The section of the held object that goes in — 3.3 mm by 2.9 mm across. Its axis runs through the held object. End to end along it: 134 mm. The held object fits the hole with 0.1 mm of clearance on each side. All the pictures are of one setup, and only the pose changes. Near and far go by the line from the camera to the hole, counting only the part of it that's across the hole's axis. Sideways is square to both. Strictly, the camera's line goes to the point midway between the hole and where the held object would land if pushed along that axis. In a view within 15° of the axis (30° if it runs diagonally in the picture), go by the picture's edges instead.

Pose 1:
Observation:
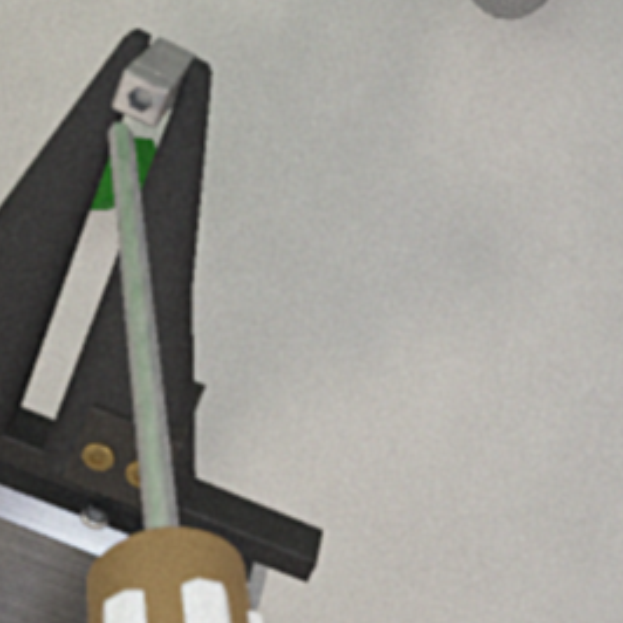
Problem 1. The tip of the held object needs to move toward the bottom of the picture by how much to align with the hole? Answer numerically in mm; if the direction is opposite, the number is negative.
-1.2

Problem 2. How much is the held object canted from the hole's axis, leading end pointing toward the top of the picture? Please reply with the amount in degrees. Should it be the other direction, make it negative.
15

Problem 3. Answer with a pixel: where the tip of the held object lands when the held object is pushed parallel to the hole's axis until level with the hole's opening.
(140, 108)

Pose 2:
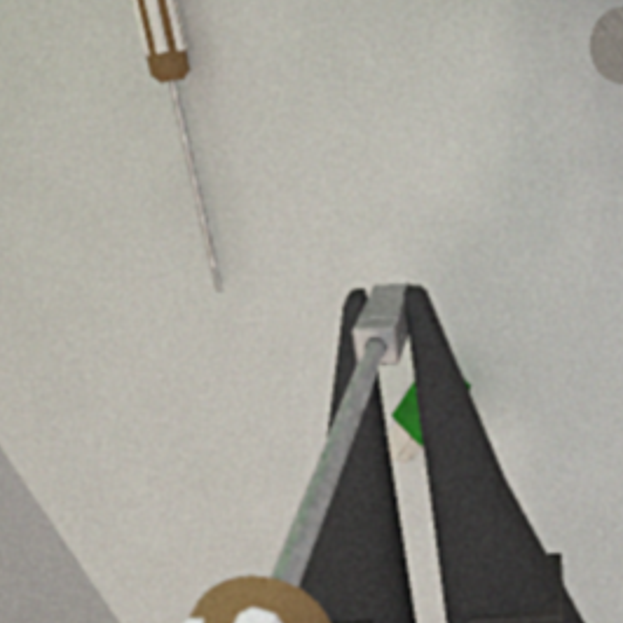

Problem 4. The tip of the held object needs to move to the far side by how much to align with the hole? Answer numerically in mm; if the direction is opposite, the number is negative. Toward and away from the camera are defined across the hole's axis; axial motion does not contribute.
0.0

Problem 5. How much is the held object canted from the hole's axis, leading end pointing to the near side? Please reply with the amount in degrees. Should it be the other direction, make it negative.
0

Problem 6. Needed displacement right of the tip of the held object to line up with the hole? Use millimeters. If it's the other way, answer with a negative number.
0.0

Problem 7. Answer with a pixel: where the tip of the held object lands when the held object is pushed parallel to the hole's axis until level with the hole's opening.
(375, 347)

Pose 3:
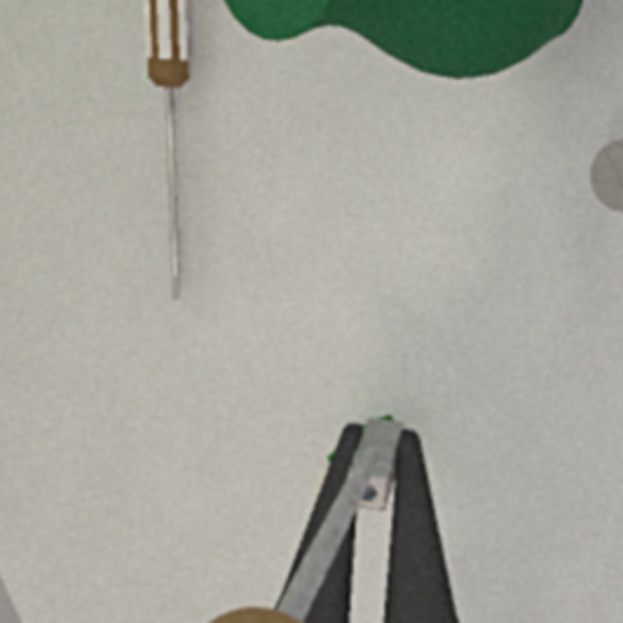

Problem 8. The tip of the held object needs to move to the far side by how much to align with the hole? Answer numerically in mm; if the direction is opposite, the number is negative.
7.3

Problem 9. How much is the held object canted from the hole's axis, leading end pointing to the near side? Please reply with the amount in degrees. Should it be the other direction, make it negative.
-10

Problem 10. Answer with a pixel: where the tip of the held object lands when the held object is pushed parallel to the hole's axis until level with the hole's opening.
(371, 454)

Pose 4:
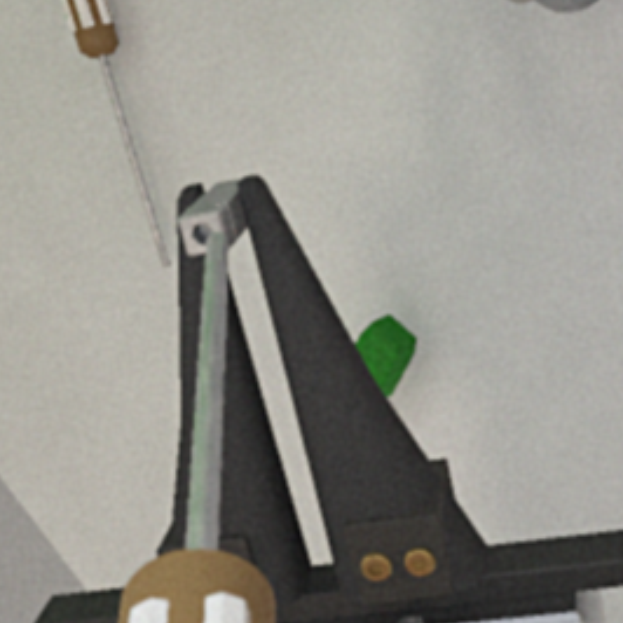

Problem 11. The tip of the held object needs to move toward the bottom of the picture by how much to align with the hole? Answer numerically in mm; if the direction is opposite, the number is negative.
0.4

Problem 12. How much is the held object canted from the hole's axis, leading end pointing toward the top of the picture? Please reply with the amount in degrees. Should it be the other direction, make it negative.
10

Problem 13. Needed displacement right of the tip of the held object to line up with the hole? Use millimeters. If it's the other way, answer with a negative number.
-3.4

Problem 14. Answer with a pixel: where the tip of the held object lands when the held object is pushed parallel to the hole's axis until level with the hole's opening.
(224, 232)

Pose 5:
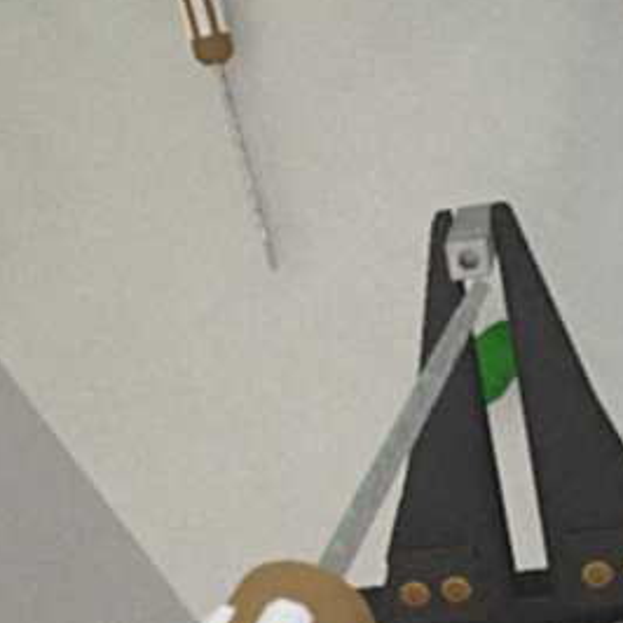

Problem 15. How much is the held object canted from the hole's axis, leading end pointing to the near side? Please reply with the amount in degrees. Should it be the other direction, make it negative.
7

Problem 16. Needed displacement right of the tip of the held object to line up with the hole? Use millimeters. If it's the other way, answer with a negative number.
-2.8

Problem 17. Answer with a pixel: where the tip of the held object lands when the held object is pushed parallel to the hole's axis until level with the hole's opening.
(485, 262)

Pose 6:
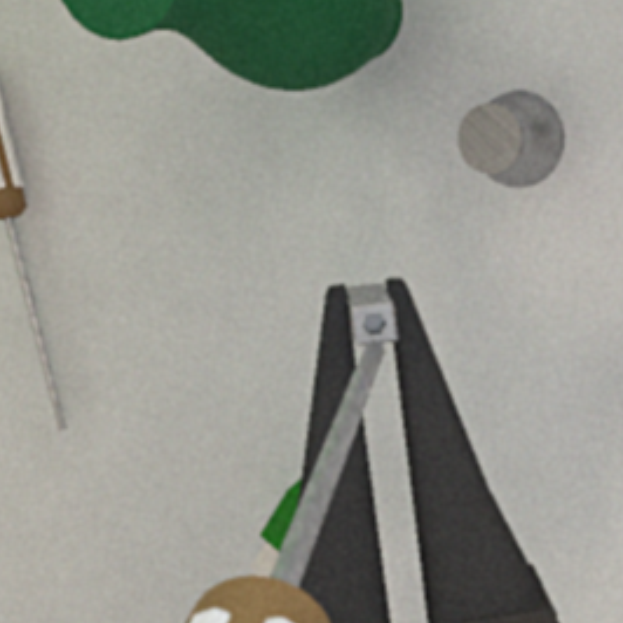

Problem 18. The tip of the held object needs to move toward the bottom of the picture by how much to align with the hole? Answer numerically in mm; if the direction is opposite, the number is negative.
-3.8

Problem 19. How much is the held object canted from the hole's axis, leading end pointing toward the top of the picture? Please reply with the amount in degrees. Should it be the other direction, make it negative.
10

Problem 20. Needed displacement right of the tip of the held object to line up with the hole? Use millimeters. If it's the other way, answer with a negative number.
0.0

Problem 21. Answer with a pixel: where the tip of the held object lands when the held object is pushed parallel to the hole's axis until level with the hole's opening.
(375, 347)

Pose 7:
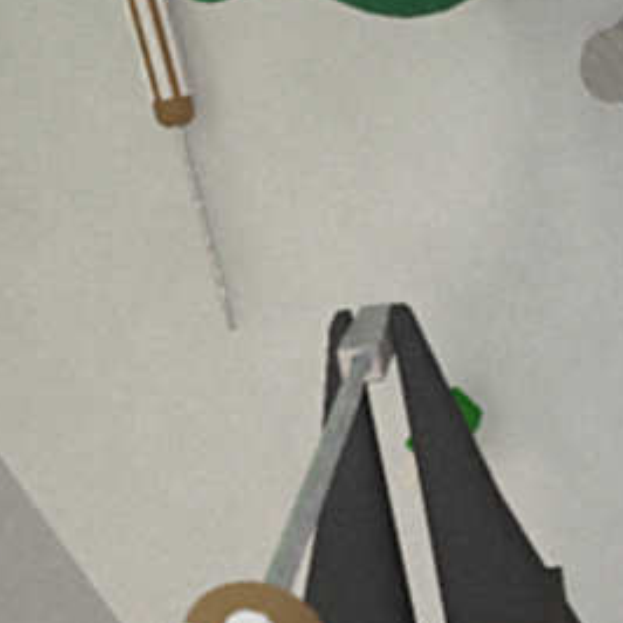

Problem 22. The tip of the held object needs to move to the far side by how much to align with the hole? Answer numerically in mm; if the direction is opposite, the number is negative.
0.0

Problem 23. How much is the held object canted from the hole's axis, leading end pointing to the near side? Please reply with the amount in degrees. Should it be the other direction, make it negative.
-1

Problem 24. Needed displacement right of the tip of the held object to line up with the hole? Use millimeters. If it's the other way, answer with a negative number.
0.0

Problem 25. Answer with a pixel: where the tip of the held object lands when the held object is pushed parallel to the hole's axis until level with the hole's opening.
(360, 365)

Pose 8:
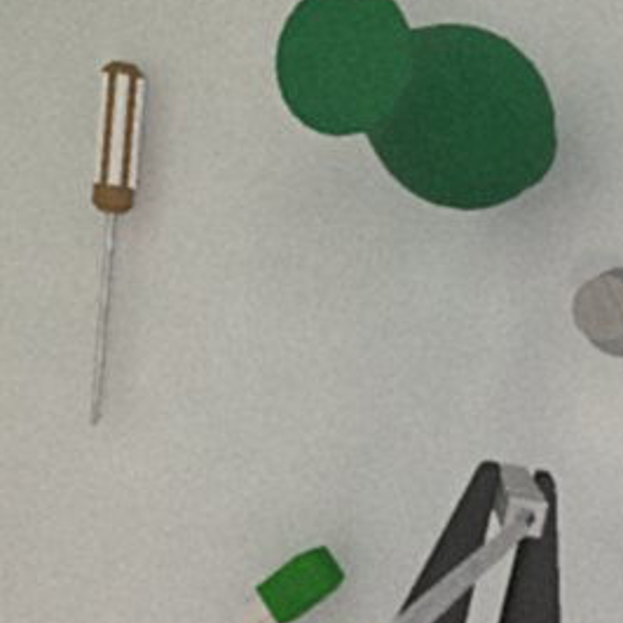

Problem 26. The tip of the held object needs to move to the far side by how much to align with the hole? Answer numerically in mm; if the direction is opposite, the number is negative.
1.1

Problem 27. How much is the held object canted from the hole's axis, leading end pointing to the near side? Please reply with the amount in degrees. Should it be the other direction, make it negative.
-15

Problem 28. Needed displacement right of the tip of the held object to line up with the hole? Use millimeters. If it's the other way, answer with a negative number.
1.5

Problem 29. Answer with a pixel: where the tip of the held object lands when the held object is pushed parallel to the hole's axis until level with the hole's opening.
(514, 516)
